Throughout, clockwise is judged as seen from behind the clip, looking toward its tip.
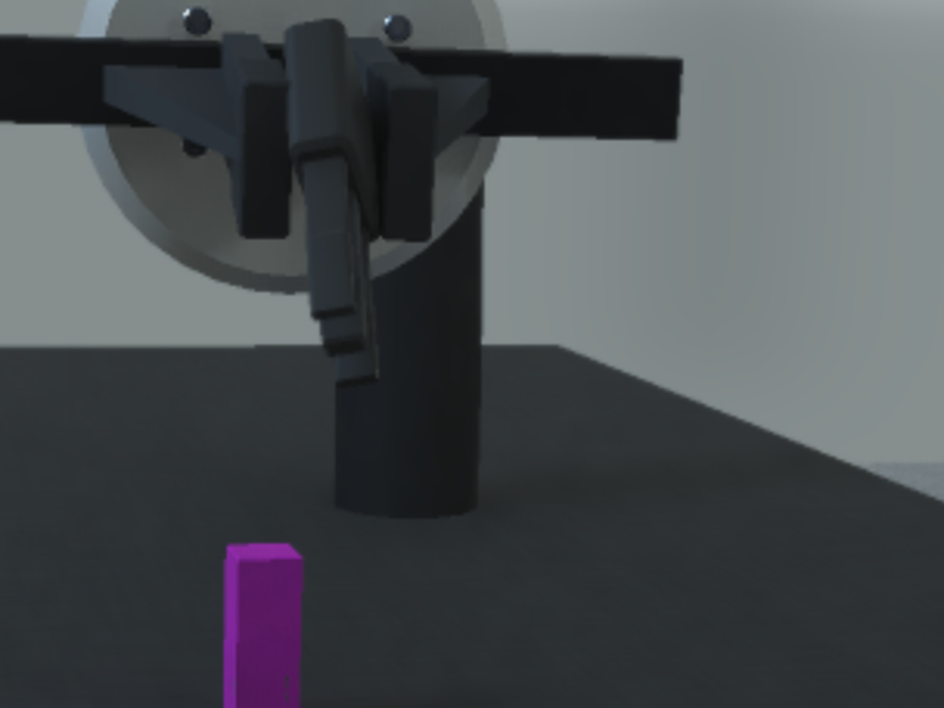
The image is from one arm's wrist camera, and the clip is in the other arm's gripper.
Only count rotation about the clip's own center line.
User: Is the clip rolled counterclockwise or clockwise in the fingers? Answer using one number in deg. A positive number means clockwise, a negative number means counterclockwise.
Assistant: 17.0

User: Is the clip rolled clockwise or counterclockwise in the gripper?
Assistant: clockwise
